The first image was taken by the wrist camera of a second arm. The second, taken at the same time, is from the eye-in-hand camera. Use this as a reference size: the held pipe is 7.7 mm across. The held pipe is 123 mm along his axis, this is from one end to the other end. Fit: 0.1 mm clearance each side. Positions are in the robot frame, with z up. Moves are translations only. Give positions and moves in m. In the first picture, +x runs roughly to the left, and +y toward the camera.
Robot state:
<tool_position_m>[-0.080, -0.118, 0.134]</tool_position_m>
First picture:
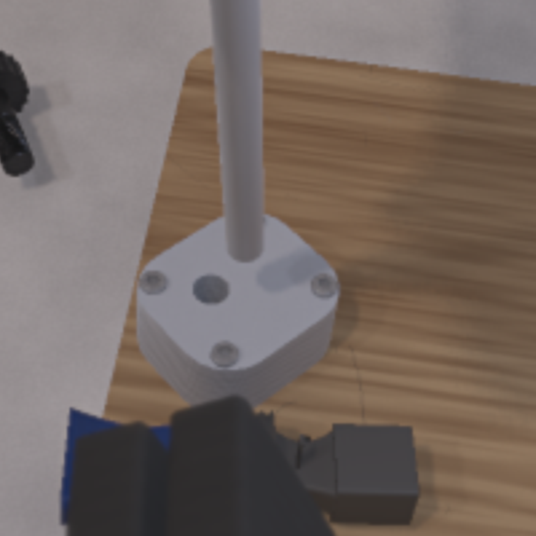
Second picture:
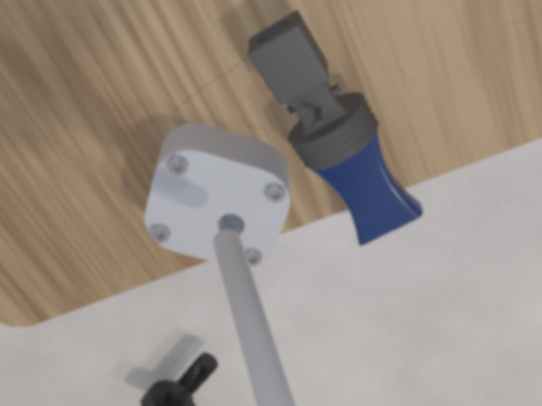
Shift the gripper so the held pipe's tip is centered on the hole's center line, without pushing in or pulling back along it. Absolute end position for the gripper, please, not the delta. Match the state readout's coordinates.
[-0.074, -0.122, 0.134]

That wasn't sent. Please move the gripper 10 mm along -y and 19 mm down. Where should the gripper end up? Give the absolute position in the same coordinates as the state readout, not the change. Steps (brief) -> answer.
Now at [-0.080, -0.118, 0.134]
Move by [0.000, -0.010, -0.019]
x: -0.080 + 0.000 = -0.080
y: -0.118 - 0.010 = -0.128
z: 0.134 - 0.019 = 0.115
Answer: [-0.080, -0.128, 0.115]
